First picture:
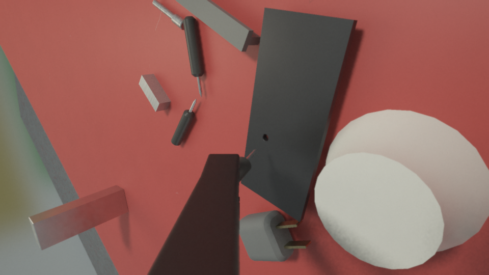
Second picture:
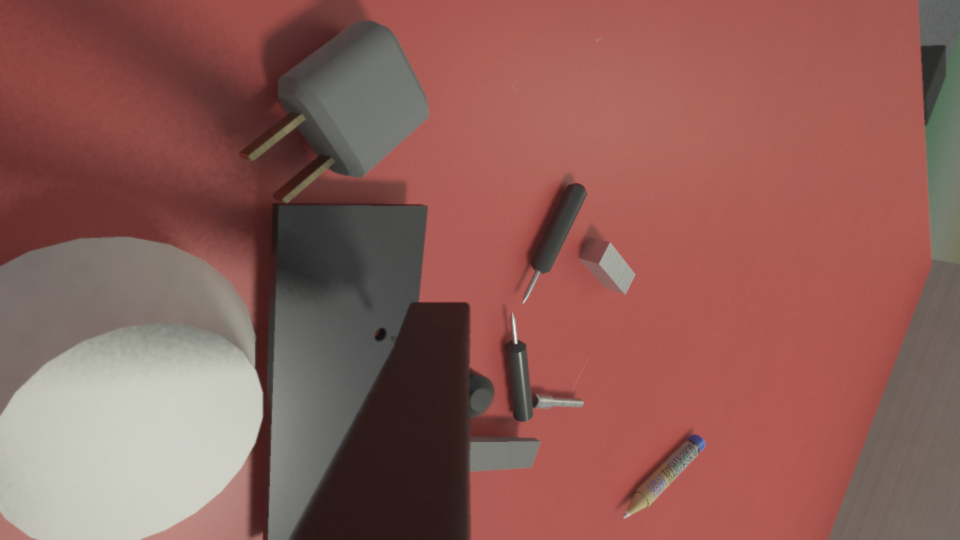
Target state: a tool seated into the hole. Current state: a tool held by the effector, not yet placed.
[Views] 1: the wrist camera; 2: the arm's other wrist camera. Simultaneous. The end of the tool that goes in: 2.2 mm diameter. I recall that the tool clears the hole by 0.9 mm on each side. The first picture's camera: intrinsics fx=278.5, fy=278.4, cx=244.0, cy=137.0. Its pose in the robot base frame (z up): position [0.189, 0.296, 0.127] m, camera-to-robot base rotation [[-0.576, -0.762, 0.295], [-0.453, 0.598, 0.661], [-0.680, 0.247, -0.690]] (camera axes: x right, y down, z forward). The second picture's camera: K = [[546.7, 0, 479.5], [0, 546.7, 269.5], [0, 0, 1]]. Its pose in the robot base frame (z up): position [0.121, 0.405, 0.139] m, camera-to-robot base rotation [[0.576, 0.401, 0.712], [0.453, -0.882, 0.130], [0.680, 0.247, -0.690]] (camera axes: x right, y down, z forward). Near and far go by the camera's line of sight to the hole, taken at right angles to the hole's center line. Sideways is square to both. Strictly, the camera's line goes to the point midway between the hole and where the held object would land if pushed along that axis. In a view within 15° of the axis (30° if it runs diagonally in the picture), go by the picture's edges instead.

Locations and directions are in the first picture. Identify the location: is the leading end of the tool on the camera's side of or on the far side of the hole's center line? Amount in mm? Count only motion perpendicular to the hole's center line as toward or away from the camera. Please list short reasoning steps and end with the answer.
The first picture: tip at x=257, y=148, hole at x=265, y=137
The second picture: tip at x=391, y=336, hole at x=380, y=334
Let g be the gap along the axis, d the offset away from the first picture's camera, and s the offset downward in the first picture
s ≈ 3.9 mm
In the first picture it looks 5.8 mm out along the axis: 0.67 g + 0.74 d - 0.01 s = 5.8
In the second picture it looks -1.0 mm across the axis (down is positive): -0.96 d - 0.27 s = -1.0
Solving: g = 8.8 mm, d = -0.1 mm
=> 0.1 mm to the camera's side

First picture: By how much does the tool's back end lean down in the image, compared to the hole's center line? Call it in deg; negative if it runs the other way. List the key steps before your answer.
Tip at x=257, y=148
20 mm back along its center line: x=239, y=168
If it were straight, that would be at x=231, y=159
The difference has a component of 10.9 px down in the image
At about 2.04 px/mm, that's 10.9 / 2.04 = 5.3 mm
Its back end leans asin(5.3 / 20) = 15° that way, so its tip points up in the image
=> +15

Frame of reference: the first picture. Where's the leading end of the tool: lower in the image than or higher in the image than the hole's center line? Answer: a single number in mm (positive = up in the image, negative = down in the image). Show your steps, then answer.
Tip at x=257, y=148, hole at x=265, y=137
Gap along the axis ≈ 8.9 mm
Pushed straight in, it lands at x=268, y=144
Its miss has a component of 6.9 px down in the image
Scale that way ≈ 1.77 px/mm
Offset = 6.9 / 1.77 = 3.9 mm
=> -3.9

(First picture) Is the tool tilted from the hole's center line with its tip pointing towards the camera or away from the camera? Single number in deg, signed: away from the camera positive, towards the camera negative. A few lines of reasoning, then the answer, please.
Tip at x=257, y=148
20 mm back along its center line: x=239, y=168
If it were straight, that would be at x=231, y=159
The difference has a component of 3.0 px towards the camera
At about 1.31 px/mm, that's 3.0 / 1.31 = 2.3 mm
Its back end leans asin(2.3 / 20) = 7° that way, so its tip points away from the camera
=> +7

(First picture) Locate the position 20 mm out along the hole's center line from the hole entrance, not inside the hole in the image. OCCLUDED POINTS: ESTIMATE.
x=241, y=147

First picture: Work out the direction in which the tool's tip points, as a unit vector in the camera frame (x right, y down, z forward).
[0.48, -0.45, 0.75]

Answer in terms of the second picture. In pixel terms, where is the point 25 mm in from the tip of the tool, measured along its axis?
x=425, y=360

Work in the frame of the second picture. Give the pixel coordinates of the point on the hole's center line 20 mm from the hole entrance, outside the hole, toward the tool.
x=421, y=358

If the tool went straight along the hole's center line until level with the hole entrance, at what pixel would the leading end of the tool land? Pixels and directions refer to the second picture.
x=374, y=326

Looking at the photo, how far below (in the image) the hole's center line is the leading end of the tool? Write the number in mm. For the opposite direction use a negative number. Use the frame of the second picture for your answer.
-1.0

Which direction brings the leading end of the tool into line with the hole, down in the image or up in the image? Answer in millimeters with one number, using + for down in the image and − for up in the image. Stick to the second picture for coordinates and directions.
+1.0

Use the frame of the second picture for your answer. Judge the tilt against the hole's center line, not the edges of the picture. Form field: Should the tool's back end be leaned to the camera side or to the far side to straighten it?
The back end should be leaned 17° to the far side.

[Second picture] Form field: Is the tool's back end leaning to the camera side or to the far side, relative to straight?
The back end leans 17° to the camera side.
